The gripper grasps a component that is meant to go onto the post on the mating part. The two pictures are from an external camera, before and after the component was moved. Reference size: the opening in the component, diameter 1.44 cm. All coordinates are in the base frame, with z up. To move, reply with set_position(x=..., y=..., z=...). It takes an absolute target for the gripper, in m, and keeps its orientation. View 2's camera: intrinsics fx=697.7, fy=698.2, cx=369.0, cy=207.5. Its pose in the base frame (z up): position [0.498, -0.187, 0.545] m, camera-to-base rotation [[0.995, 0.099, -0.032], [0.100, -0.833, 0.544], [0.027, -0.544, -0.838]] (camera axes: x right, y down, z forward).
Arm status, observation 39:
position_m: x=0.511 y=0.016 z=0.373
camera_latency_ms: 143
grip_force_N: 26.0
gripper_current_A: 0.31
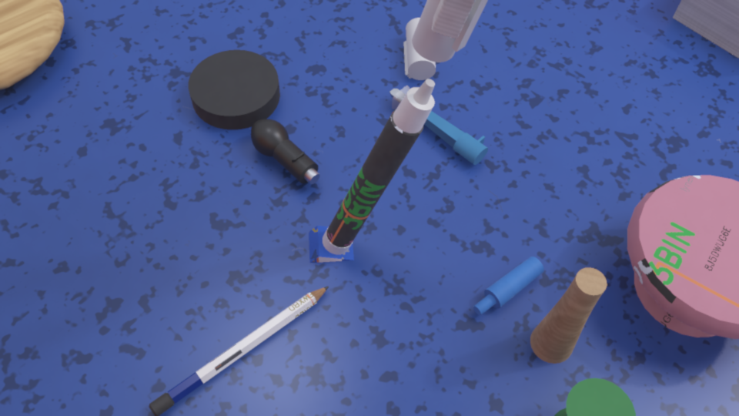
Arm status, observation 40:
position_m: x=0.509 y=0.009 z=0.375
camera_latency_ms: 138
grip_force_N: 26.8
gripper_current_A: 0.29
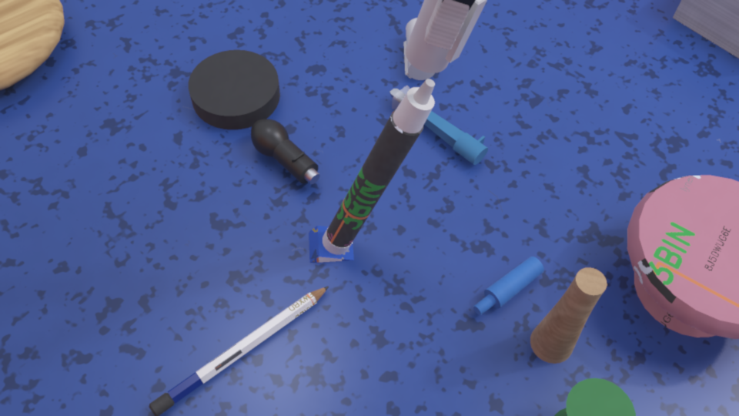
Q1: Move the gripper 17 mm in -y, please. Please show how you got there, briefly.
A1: Now at x=0.509 y=0.009 z=0.375
Move by x=0.000 y=-0.017 z=0.000
x: 0.509 + 0.000 = 0.509
y: 0.009 - 0.017 = -0.008
z: 0.375 + 0.000 = 0.375
So: set_position(x=0.509, y=-0.008, z=0.375)
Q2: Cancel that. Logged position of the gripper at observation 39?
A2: x=0.511 y=0.016 z=0.373
